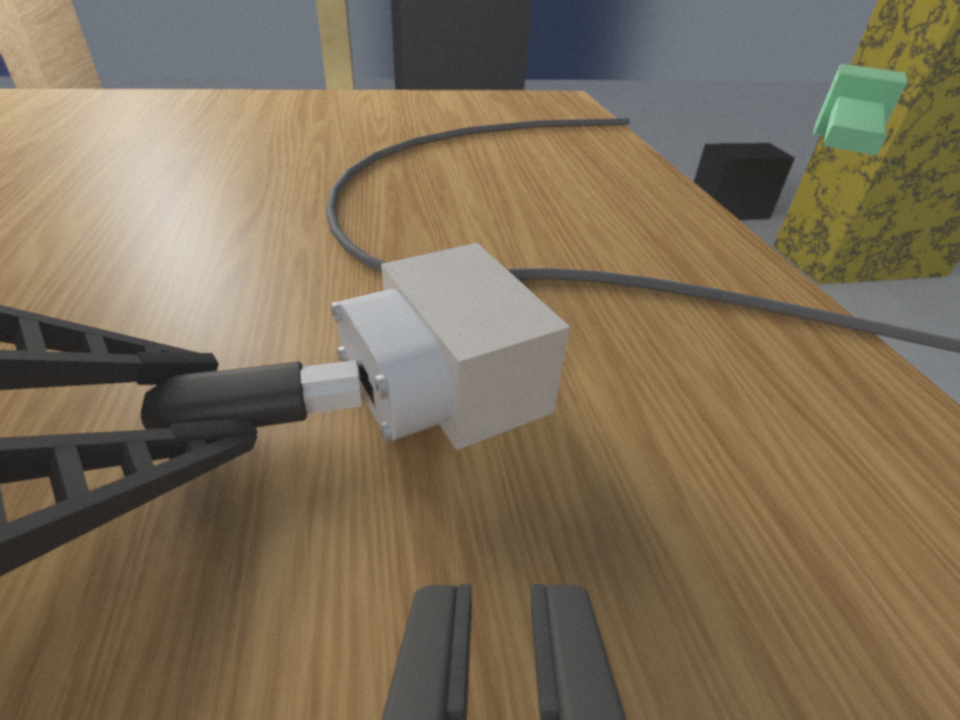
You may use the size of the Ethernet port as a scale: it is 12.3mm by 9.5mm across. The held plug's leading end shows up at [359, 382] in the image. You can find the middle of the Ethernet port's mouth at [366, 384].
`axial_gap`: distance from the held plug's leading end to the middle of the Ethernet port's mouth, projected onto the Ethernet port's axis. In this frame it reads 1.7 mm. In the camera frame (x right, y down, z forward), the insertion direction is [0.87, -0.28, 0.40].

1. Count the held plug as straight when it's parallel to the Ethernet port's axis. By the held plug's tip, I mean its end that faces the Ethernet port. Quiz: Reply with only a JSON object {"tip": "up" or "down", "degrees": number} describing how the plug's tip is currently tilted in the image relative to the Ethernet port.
{"tip": "down", "degrees": 10}

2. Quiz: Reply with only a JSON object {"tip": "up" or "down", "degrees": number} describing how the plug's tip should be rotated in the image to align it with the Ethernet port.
{"tip": "up", "degrees": 10}

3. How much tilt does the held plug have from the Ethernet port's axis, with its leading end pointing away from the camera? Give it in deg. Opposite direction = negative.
-11

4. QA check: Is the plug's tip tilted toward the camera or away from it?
The tip is tilted 11° toward the camera.

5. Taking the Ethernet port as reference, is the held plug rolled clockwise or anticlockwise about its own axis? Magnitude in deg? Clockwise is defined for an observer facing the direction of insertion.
clockwise, 6°

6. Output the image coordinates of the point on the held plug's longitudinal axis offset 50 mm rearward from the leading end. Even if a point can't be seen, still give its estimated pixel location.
[165, 408]

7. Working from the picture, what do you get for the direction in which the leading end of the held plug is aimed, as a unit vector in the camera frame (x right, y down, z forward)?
[0.97, -0.12, 0.21]

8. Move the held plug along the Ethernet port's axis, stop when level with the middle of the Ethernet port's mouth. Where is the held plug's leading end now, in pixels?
[365, 381]

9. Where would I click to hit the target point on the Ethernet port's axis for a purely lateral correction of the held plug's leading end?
[360, 385]

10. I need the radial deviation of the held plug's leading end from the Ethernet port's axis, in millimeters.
1 mm
